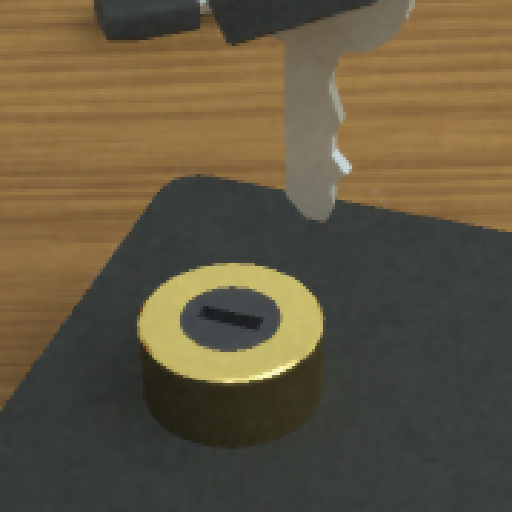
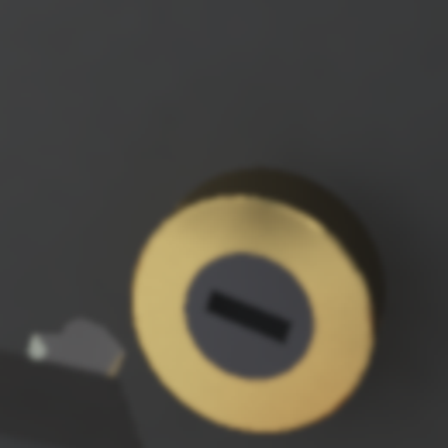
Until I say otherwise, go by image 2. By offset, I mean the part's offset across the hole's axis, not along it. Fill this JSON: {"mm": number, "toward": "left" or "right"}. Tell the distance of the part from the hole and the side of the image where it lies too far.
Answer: {"mm": 12.3, "toward": "left"}

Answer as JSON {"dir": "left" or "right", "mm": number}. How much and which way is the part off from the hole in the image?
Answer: {"dir": "left", "mm": 12.3}

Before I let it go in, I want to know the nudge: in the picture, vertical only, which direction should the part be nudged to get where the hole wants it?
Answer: Down

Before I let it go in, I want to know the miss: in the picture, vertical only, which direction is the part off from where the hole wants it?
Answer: Up
